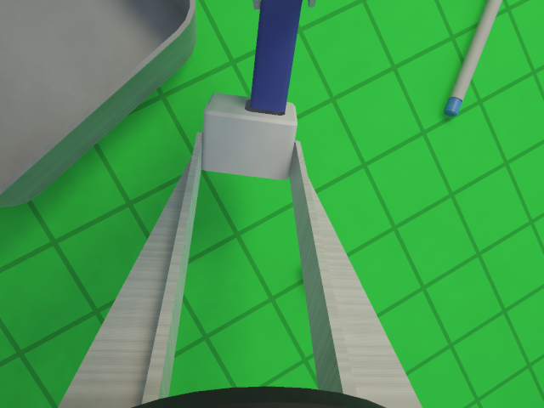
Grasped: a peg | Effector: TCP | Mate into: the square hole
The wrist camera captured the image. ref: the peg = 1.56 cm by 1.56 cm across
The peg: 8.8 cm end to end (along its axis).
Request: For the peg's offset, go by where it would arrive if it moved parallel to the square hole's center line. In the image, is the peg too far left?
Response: No
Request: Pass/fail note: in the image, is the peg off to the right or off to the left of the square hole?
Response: Off to the right
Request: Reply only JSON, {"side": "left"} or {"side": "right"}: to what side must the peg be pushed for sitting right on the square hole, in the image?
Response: {"side": "left"}
